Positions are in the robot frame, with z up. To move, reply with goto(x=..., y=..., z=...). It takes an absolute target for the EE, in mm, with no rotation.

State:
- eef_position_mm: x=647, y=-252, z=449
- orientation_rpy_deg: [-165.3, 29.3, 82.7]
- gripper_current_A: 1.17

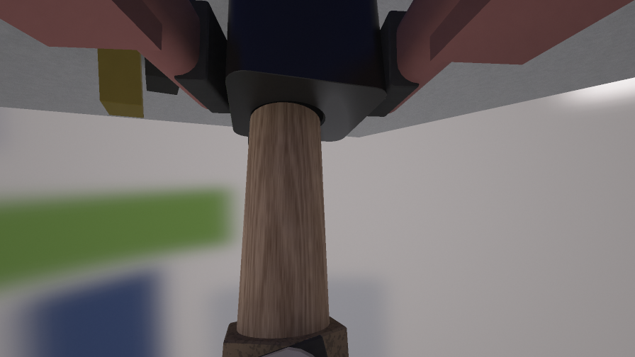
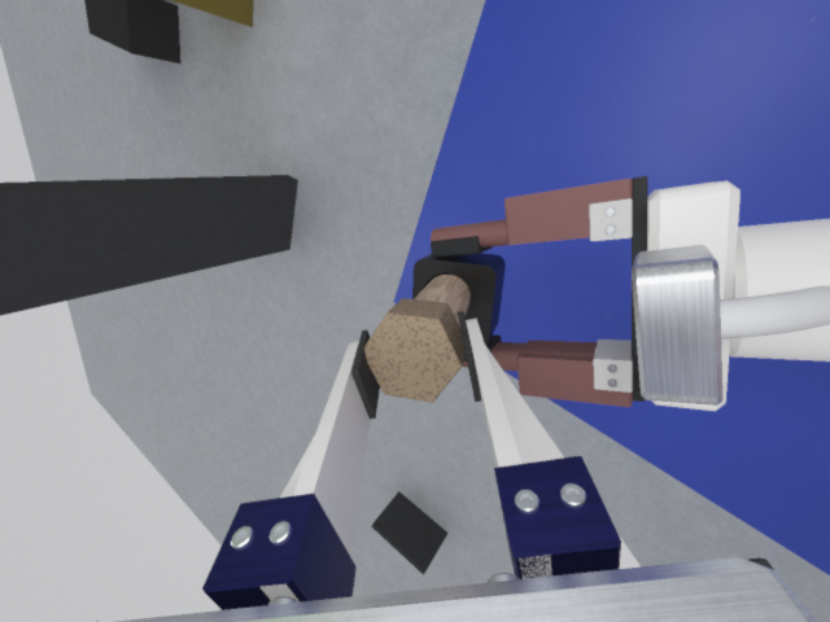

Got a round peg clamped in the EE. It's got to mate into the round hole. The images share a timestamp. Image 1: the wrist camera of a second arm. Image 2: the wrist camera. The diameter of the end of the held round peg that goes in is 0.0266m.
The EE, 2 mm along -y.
goto(x=647, y=-254, z=449)
